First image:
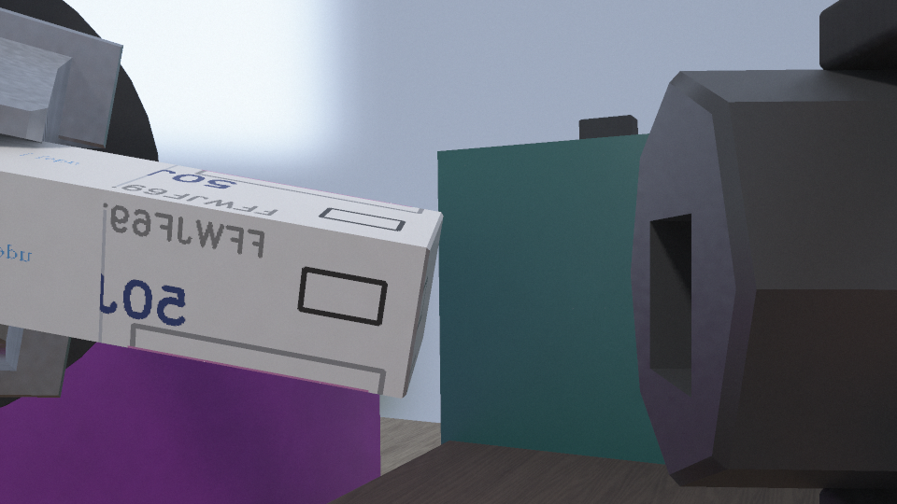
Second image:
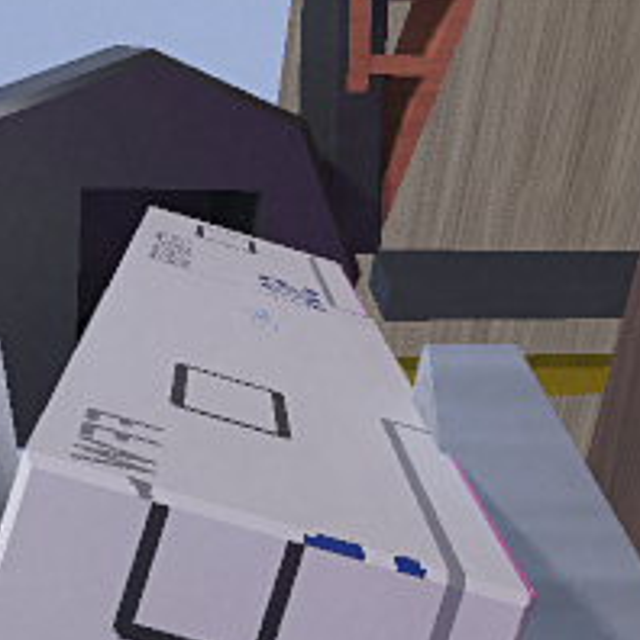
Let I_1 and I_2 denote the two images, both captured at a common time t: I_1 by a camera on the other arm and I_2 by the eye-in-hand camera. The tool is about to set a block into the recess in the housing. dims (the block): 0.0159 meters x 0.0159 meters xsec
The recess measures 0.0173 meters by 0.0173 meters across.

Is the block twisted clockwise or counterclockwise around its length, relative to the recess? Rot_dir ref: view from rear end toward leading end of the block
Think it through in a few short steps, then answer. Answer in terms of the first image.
Across its leading end, its midline runs from (415, 366) to (437, 228)
Matched to the recess, that would run from (413, 372) to (439, 226)
So it's rolled about 15° clockwise
So: Clockwise
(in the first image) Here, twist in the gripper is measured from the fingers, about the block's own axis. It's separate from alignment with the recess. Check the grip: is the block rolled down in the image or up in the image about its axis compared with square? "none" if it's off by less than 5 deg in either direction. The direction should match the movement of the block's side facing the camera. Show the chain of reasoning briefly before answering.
Across its leading end, its midline runs from (415, 366) to (437, 228)
Square in the fingers, that would run from (413, 372) to (439, 226)
So it's rolled about 16° down in the image
So: Down
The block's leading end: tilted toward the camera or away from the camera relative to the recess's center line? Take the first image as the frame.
Away
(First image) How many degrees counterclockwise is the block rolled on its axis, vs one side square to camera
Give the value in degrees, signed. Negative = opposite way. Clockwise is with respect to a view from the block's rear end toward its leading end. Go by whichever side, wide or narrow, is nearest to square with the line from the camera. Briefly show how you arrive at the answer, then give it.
Across its leading end, its midline runs from (415, 366) to (437, 228)
Square to the camera, that would run from (412, 372) to (439, 227)
So it's rolled about 20° clockwise
So: -20
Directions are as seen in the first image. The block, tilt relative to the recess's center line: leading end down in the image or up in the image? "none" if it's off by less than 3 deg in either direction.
Down
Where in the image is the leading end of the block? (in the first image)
(426, 299)
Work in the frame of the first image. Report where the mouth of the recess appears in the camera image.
(668, 299)
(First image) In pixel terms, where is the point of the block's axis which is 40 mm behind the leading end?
(65, 234)
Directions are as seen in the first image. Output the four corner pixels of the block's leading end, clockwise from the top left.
(444, 212), (423, 339), (405, 399), (430, 248)
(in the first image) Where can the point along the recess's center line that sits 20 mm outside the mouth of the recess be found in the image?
(478, 298)
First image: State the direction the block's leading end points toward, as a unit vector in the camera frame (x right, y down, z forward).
[0.98, 0.18, -0.03]
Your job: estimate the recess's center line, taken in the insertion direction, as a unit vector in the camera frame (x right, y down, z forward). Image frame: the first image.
[1.00, 0.00, -0.05]
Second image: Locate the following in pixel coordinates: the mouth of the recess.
(168, 277)
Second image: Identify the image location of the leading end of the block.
(215, 327)
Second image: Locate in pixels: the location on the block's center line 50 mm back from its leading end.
(211, 495)
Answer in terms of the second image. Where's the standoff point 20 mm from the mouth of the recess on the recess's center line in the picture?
(202, 314)
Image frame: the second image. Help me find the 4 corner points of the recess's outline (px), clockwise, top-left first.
(81, 187), (260, 190), (253, 365), (75, 367)
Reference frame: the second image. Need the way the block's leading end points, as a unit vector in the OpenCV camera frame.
[-0.09, -0.04, 1.00]
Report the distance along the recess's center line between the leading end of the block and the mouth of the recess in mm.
25.7 mm
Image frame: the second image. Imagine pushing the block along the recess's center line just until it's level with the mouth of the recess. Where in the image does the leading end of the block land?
(169, 278)
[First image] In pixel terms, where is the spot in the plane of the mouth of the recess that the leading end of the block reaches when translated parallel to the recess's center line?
(668, 300)
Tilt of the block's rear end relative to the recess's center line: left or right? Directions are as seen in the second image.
Left
